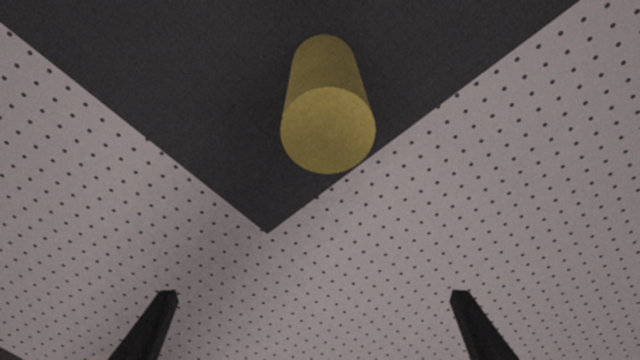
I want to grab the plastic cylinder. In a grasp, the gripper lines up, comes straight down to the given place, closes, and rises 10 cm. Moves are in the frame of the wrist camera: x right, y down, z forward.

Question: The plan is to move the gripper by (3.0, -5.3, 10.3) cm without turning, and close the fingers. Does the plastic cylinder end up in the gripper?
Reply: No
